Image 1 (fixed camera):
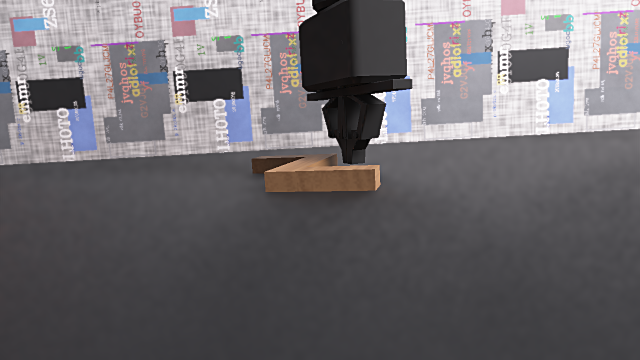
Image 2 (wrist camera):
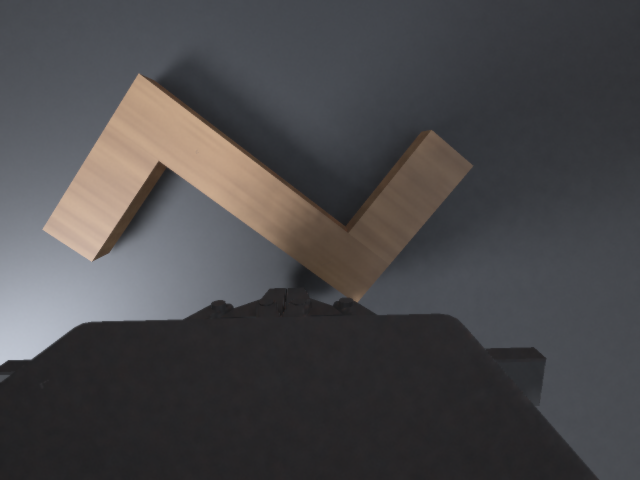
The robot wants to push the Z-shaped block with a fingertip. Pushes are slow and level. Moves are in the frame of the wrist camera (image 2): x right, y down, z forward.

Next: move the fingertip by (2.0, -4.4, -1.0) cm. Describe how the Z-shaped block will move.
It slides, and turns counterclockwise by about 35° (seen from above).
